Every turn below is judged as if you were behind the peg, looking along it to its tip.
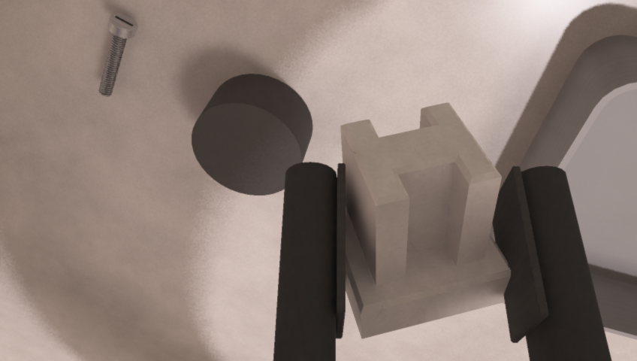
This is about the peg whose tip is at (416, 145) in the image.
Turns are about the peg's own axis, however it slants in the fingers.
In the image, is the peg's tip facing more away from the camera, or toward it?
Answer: toward
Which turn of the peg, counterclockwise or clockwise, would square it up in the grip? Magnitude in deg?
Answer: counterclockwise, 15°
